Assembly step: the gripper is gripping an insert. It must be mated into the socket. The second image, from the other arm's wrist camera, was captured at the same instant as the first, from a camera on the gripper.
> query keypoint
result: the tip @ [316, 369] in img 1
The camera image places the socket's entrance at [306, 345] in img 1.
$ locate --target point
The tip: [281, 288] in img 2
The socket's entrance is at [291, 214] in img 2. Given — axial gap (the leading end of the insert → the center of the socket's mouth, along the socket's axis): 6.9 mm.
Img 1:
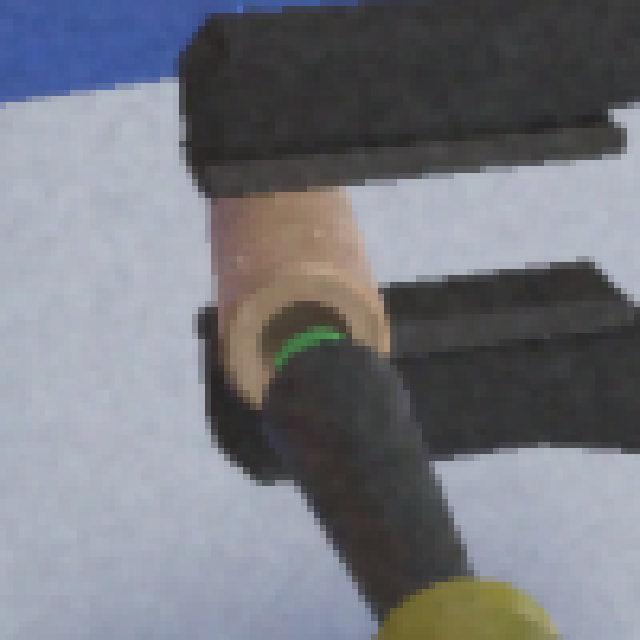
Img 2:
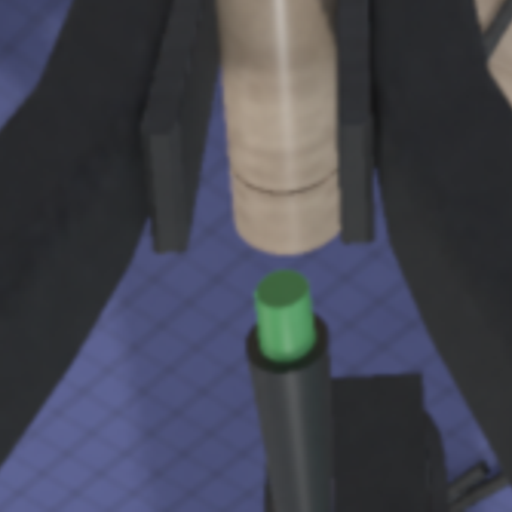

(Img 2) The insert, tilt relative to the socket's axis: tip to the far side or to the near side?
Far side
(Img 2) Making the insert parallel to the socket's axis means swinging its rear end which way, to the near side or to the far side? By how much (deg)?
Far side, 5.7°
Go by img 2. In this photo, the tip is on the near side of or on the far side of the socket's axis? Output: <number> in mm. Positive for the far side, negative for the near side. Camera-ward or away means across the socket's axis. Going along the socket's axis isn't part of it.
0.0
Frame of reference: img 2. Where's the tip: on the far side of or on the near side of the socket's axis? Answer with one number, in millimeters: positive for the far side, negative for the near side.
0.0
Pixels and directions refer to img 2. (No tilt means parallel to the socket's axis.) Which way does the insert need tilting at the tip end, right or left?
Right
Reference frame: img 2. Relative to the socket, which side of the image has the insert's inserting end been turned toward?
Left
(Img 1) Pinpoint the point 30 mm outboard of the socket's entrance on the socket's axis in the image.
[355, 589]
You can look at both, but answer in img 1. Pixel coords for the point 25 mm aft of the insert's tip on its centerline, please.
[426, 597]
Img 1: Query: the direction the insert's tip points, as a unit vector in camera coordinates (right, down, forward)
[-0.34, -0.28, 0.90]
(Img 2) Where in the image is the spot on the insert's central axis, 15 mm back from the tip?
[298, 448]
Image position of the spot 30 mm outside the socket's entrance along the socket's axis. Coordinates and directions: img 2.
[310, 502]
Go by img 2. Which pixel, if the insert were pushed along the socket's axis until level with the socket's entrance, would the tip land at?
[276, 215]
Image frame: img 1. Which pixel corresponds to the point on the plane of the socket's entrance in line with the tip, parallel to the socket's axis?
[306, 324]
